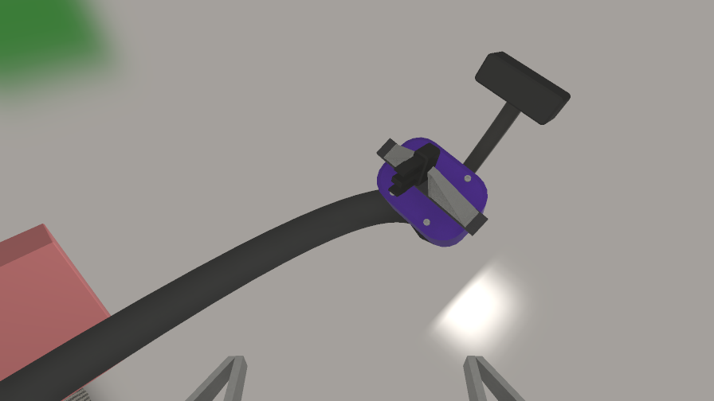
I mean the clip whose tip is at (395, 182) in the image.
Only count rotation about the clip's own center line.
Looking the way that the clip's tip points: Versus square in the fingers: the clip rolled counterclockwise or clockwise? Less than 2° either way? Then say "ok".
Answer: clockwise
